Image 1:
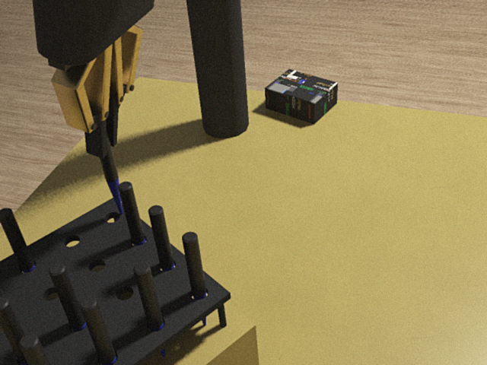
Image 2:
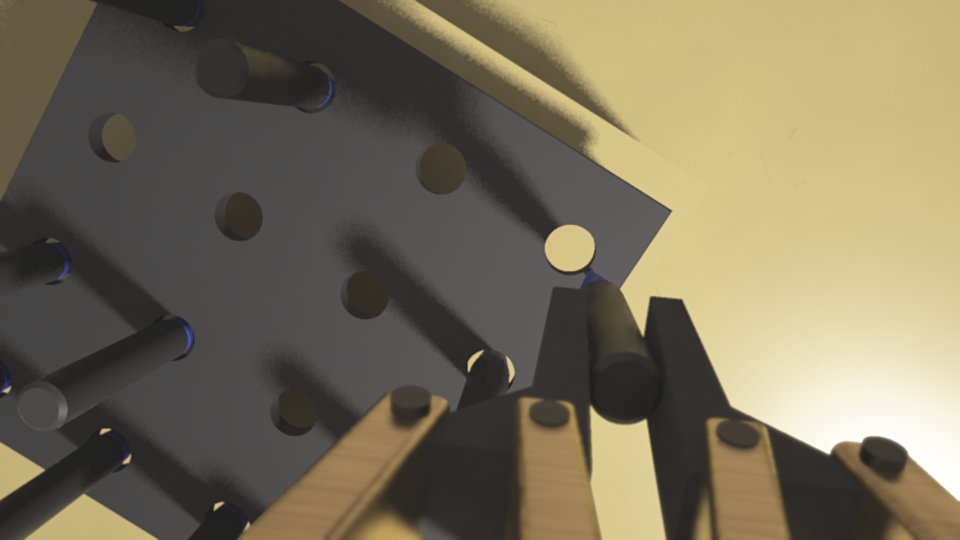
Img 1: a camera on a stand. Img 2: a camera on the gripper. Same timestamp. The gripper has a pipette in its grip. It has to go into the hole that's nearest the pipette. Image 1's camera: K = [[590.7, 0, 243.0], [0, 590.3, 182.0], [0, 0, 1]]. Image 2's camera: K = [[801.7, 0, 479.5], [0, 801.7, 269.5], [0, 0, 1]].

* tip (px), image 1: (121, 213)
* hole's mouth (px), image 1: (112, 217)
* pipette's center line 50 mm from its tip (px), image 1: (107, 162)
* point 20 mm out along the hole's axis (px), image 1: (106, 197)
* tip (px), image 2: (590, 274)
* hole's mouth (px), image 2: (570, 250)
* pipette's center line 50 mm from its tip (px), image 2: (605, 322)
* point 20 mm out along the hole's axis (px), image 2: (572, 263)
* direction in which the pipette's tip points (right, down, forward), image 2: [0.09, -0.16, 0.98]
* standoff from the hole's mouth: 1 mm
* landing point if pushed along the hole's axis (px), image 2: (590, 273)
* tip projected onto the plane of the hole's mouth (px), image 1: (121, 214)
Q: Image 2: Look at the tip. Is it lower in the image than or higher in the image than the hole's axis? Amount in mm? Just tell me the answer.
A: lower, 6 mm
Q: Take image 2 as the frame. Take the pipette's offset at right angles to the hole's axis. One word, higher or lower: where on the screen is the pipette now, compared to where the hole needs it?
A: lower
